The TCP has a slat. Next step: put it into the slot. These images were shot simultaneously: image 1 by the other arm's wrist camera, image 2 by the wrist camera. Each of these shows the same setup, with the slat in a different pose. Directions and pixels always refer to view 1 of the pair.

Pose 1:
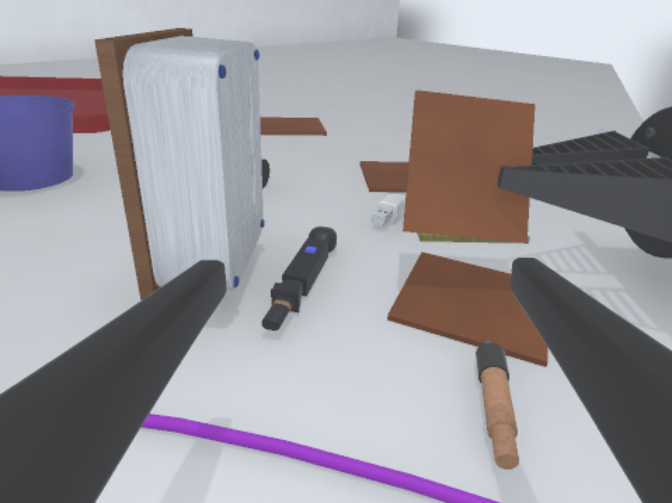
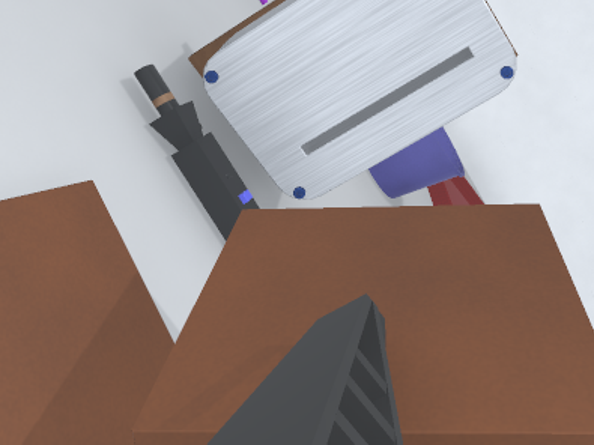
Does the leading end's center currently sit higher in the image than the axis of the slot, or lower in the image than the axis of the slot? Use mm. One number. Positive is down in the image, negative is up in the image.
0
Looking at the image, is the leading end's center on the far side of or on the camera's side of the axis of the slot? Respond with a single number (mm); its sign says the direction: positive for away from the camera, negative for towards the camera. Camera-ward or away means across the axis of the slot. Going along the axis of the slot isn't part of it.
0
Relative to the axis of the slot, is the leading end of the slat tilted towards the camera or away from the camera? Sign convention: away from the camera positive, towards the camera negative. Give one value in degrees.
1
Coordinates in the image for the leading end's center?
[409, 160]
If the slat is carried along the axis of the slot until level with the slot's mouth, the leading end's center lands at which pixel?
[252, 149]
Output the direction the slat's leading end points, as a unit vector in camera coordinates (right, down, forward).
[-0.99, -0.10, -0.08]

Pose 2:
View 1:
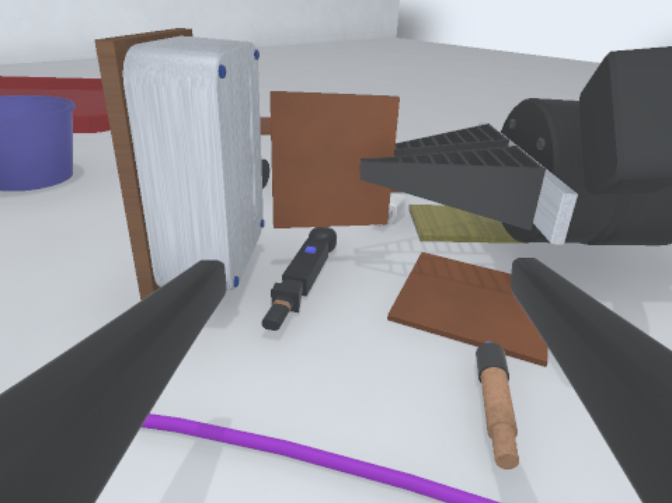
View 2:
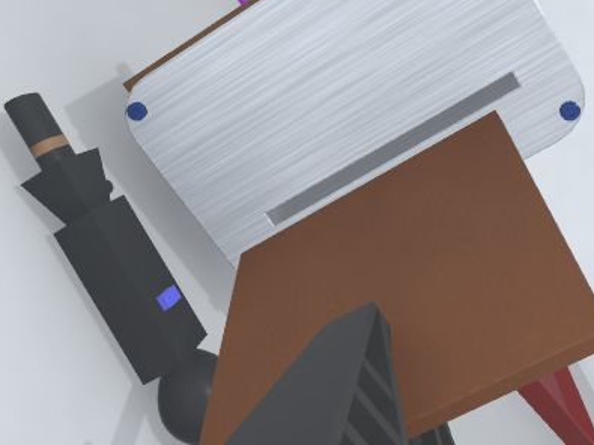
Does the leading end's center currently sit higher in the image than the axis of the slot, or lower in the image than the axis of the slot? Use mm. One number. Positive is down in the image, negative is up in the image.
5
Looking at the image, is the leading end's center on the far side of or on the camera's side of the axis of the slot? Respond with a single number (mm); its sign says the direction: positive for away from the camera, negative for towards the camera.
4
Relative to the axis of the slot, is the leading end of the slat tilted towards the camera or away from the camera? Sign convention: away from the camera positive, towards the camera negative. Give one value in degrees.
-10
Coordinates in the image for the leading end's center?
[271, 163]
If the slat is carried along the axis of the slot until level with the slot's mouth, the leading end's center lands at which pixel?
[254, 162]
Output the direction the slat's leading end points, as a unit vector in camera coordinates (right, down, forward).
[-0.97, 0.02, -0.25]

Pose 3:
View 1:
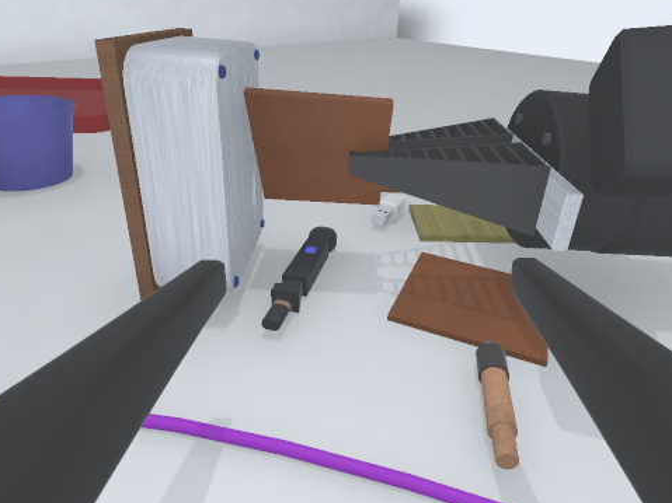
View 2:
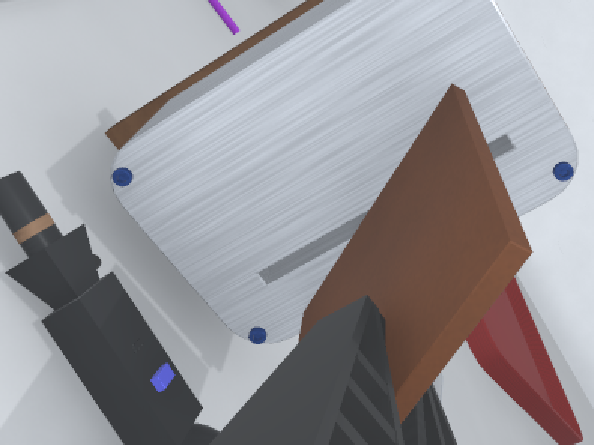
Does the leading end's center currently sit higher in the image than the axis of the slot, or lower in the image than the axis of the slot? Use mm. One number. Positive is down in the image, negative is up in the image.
0
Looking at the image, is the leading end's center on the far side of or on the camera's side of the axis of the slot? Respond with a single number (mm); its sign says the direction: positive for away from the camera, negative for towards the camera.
-3
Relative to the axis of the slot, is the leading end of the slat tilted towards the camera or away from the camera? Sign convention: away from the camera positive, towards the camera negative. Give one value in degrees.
0
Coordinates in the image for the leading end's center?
[255, 150]
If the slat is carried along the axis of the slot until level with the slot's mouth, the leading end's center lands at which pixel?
[251, 149]
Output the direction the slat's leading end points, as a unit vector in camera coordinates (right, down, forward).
[-0.99, -0.06, -0.09]

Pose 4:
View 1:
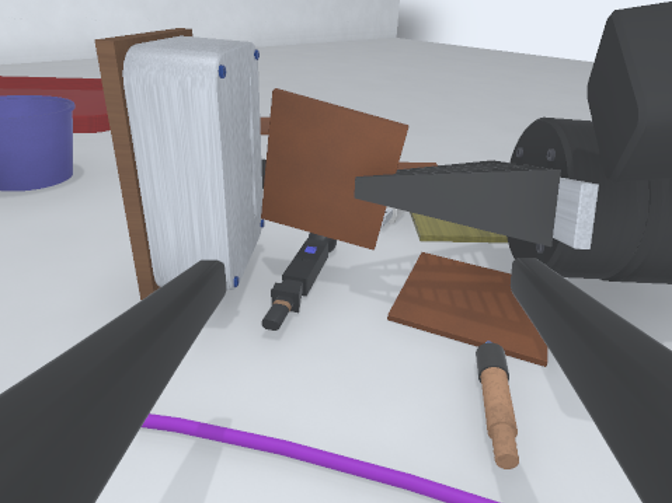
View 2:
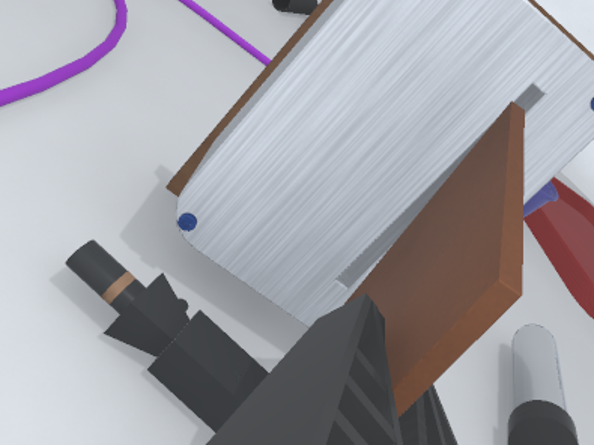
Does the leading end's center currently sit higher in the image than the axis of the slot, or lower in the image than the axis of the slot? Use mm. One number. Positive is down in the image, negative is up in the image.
3
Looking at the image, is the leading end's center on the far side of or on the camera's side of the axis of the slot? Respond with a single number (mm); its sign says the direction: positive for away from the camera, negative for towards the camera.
0
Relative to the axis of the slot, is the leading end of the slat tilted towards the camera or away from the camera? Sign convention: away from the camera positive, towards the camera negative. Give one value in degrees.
6
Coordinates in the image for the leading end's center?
[267, 158]
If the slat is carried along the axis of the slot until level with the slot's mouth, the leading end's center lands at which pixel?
[252, 157]
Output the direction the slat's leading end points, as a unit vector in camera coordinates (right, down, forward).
[-0.96, -0.27, 0.00]

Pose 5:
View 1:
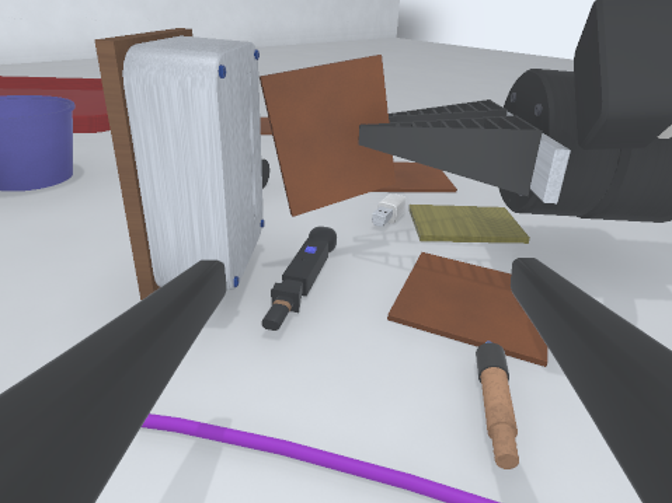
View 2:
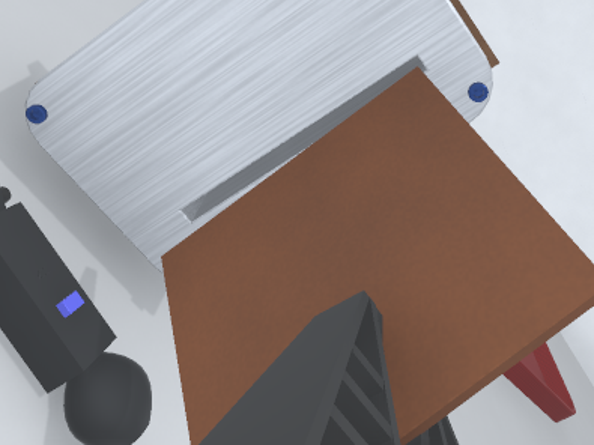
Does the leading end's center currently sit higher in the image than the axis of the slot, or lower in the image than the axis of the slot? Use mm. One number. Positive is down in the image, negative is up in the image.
0
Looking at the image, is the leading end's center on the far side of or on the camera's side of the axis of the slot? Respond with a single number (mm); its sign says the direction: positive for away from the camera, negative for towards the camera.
0
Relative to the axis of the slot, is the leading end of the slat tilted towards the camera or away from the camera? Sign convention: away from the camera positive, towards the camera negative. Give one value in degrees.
-22
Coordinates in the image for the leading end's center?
[276, 151]
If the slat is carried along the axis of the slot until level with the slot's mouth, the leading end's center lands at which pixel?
[252, 149]
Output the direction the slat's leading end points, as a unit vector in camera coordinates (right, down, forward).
[-0.87, 0.29, -0.40]

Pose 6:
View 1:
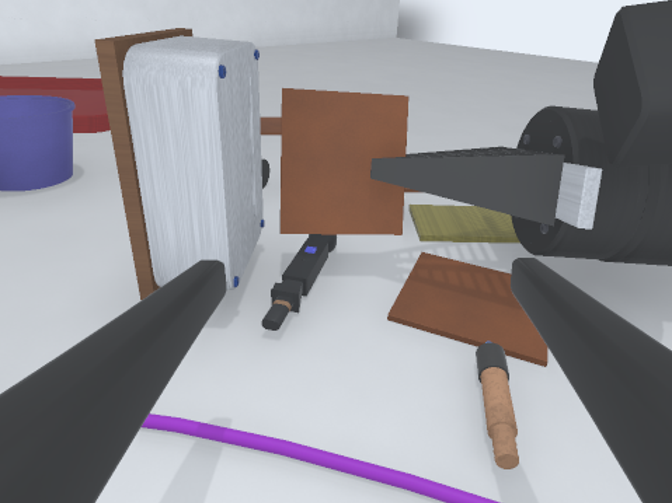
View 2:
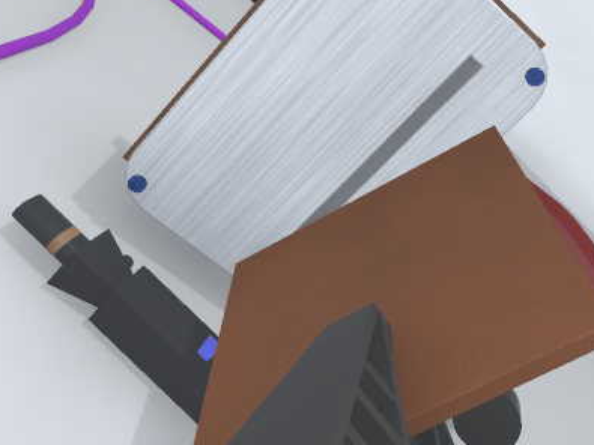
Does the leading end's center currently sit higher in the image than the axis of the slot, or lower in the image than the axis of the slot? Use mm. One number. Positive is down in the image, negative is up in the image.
4
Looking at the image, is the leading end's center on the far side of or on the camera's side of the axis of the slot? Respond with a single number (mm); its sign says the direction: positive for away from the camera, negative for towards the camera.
2
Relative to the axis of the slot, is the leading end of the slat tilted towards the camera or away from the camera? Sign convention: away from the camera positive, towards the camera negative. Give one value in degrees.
-5
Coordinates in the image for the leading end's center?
[281, 162]
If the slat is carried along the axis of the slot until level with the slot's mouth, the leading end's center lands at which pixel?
[253, 160]
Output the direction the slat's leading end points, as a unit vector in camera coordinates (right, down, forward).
[-0.99, -0.02, -0.16]
